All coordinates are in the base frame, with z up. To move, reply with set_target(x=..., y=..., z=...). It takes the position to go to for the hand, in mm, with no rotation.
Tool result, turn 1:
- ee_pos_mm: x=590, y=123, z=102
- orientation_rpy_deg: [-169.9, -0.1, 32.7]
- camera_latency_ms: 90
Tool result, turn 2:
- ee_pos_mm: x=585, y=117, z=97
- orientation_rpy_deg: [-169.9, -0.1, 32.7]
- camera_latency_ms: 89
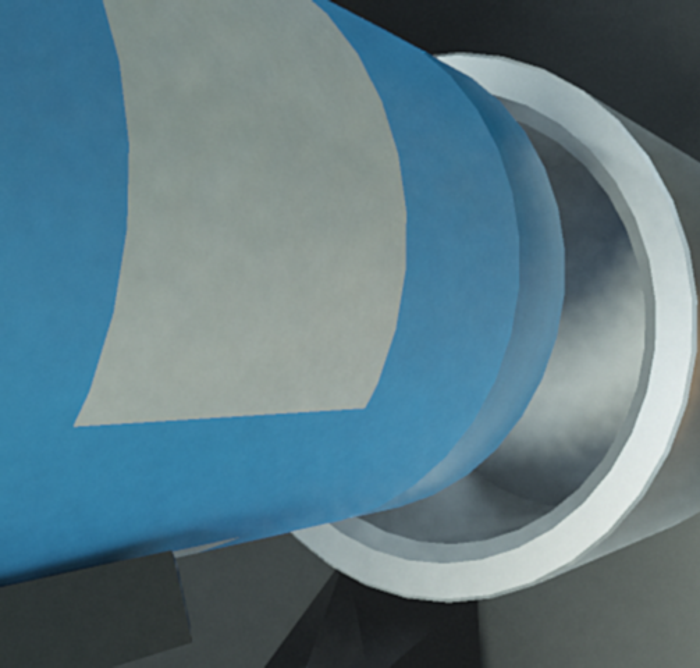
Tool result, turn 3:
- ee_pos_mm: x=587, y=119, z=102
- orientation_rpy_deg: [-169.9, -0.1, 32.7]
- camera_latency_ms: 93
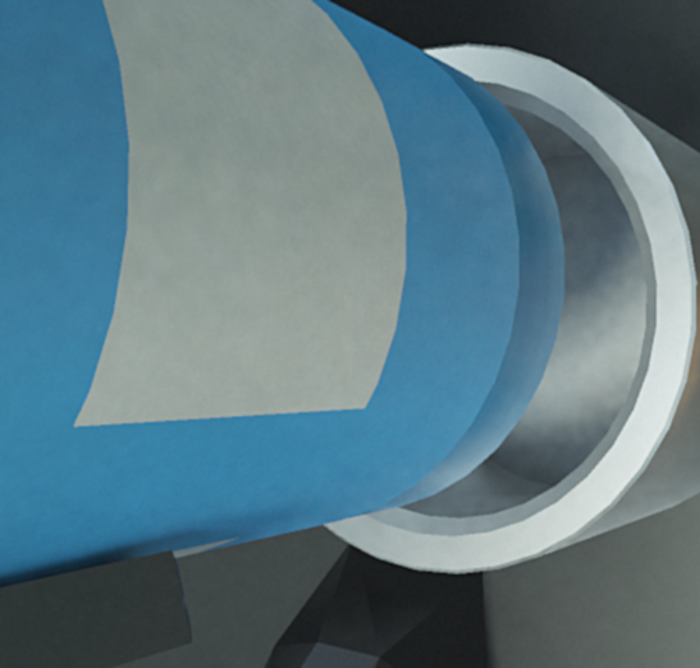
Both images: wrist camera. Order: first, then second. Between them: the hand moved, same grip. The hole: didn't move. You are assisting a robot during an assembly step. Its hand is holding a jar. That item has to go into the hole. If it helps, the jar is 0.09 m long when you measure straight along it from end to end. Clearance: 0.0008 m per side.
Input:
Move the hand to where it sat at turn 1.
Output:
set_target(x=590, y=123, z=102)
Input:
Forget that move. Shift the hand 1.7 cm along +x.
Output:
set_target(x=604, y=119, z=102)
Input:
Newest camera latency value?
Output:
93 ms
